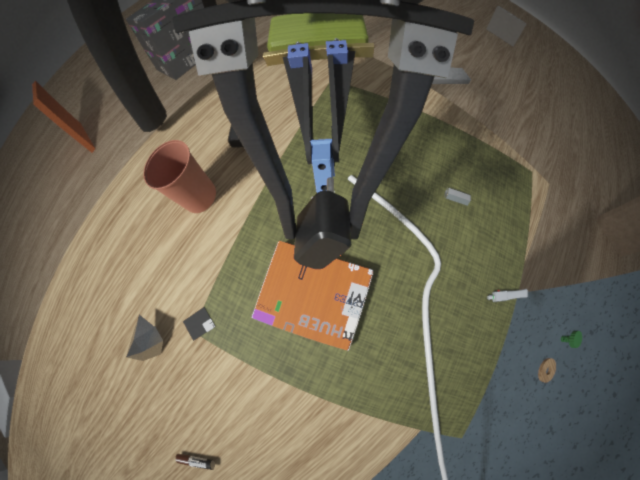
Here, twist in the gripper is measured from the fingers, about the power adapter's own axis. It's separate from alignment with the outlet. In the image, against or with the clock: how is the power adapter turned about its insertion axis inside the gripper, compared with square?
with the clock
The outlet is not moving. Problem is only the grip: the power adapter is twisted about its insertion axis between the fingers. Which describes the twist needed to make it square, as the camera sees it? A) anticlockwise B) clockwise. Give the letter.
A
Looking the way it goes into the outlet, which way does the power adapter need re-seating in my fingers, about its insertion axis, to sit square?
Counterclockwise
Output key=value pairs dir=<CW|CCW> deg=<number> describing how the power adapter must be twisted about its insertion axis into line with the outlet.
dir=CCW deg=37.1
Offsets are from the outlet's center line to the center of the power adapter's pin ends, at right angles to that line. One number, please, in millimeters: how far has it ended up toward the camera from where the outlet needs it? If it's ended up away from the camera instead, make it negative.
+3.3 mm
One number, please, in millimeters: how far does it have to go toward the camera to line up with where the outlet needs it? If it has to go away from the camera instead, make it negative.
-3.3 mm
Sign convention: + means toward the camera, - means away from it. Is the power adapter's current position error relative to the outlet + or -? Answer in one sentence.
The error is +.
